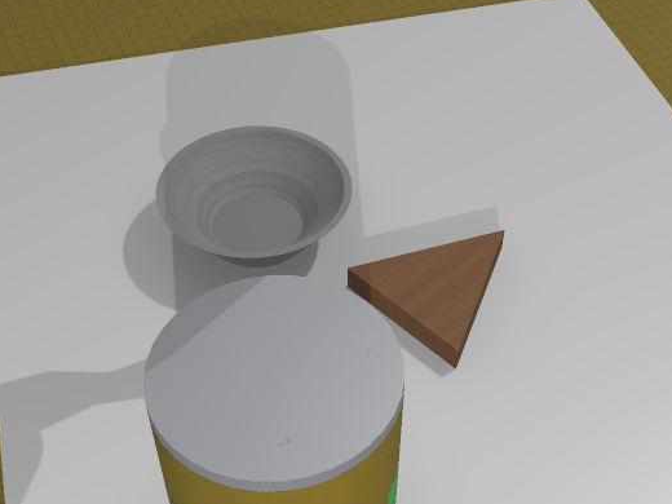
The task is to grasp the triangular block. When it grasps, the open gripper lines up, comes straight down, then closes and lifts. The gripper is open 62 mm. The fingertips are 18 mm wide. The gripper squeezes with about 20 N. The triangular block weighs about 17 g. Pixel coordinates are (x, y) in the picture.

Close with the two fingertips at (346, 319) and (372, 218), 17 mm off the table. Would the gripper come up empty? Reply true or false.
true
